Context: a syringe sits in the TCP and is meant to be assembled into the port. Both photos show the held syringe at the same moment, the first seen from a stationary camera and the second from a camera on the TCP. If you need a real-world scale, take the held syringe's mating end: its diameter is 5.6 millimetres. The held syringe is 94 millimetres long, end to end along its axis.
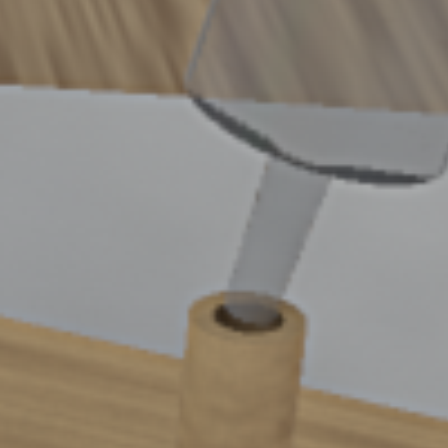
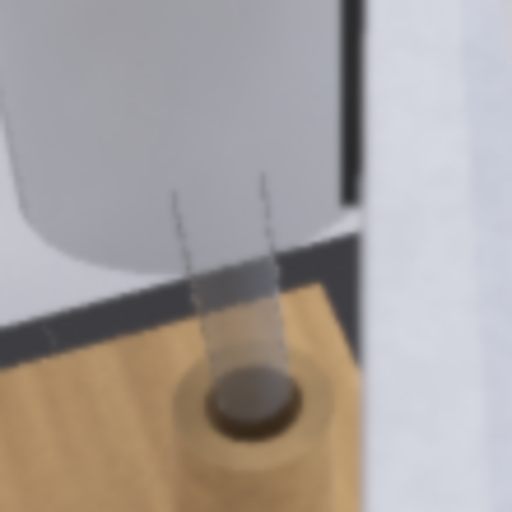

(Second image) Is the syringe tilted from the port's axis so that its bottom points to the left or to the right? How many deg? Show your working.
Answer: Bottom at (254, 396)
20 mm back along its center line: (207, 127)
If it were straight, that would be at (251, 161)
The difference has a component of 44.4 px to the left
At about 17.24 px/mm, that's 44.4 / 17.24 = 2.6 mm
Its tail end leans asin(2.6 / 20) = 7° that way, so its bottom points to the right
Final answer: Right, 7°
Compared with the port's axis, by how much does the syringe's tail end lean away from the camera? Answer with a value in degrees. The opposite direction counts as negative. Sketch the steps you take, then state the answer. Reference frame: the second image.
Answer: If it were straight, the syringe would be seen about 41° from end-on
It's seen about 51° from end-on
Its tail end leans 51 - 41 = 10° further from the camera, so its bottom points nearer to the camera
Final answer: 10
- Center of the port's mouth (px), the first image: (248, 317)
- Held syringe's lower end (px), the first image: (248, 310)
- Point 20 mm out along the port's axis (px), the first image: (272, 98)
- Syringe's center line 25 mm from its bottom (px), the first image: (343, 45)
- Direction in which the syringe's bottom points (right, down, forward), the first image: [-0.27, 0.81, 0.52]
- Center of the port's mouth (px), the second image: (253, 403)
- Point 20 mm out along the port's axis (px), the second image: (250, 169)
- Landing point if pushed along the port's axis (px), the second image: (254, 403)
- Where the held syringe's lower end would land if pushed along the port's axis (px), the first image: (247, 317)
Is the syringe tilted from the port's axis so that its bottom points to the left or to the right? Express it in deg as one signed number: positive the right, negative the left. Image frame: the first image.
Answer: -12
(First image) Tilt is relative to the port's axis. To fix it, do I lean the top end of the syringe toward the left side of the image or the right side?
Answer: Left side
